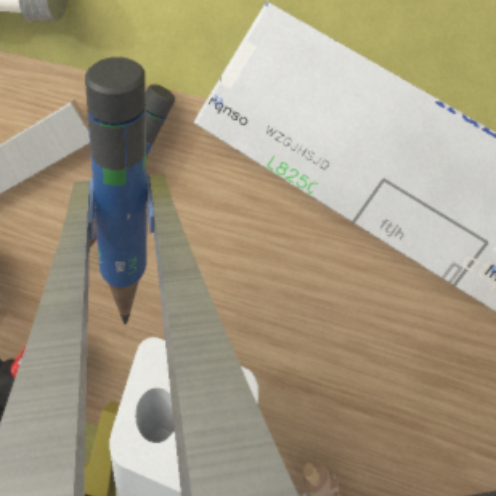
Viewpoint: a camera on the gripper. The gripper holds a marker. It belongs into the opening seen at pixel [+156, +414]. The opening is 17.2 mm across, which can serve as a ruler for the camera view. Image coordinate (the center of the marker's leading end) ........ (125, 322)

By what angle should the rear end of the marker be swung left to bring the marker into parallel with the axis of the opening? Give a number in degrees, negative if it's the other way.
2

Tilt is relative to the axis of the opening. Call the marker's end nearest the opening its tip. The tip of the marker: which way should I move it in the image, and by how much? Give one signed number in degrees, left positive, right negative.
-2°

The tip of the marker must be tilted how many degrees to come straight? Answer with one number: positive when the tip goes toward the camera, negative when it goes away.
+3°

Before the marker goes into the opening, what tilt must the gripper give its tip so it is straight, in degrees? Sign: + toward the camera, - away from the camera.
+3°
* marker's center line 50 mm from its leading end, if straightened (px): (114, 221)
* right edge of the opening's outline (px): (177, 409)
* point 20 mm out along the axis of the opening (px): (154, 384)
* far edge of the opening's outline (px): (153, 387)
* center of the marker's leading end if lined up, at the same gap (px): (150, 331)

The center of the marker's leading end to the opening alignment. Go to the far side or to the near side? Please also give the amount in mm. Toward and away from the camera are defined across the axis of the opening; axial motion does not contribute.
near side, 4 mm
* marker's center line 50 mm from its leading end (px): (121, 228)

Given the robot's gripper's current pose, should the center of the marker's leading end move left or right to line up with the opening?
right

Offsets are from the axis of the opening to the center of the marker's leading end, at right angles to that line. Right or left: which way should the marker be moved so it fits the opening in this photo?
right
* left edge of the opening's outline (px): (135, 418)
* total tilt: 4°
